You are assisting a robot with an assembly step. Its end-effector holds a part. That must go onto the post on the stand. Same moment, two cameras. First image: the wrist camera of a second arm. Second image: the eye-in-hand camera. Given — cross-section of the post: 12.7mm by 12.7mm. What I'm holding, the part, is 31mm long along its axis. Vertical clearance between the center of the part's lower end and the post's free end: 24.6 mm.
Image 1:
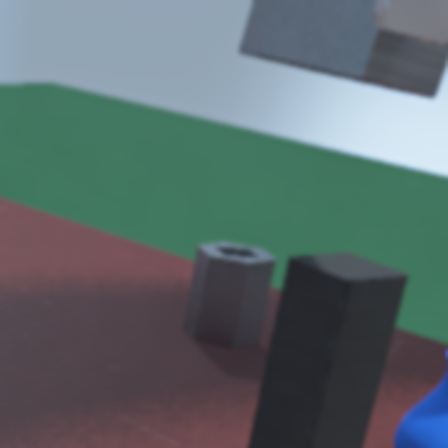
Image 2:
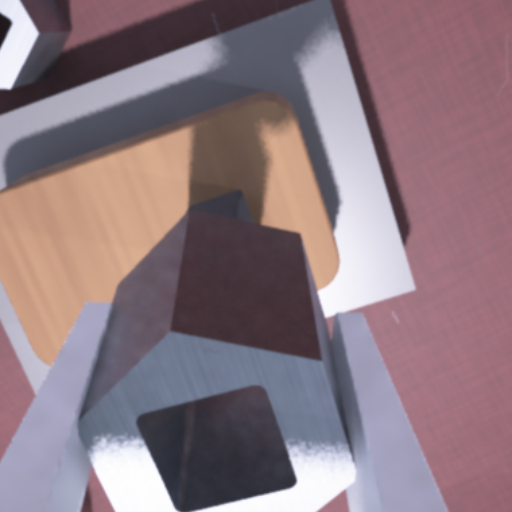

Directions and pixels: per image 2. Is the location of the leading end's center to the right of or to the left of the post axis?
right
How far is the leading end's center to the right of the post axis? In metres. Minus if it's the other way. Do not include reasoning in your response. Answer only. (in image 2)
0.003
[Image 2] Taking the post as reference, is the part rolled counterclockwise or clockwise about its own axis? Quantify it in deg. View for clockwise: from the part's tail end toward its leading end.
2 degrees clockwise
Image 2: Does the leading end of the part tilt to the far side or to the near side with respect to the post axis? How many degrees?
7 degrees to the near side
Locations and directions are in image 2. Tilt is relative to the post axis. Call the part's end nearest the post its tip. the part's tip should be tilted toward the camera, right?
no
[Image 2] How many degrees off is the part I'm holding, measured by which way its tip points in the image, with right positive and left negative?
-4°
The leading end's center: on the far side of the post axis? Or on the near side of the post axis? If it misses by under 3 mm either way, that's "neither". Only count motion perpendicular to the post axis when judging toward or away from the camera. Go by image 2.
near side
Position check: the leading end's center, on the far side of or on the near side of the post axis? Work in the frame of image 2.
near side
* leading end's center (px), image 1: x=333, y=75
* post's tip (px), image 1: x=348, y=265
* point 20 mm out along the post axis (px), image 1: x=383, y=120
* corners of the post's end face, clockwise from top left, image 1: x=285, y=256, x=347, y=252, x=412, y=275, x=349, y=280
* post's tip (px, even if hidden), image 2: x=206, y=290
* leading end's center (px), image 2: x=224, y=305
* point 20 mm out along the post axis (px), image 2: x=194, y=336
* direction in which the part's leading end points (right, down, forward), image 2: [0.00, -0.46, 0.89]
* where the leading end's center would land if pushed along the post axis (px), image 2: x=234, y=253
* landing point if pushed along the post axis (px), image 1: x=294, y=255
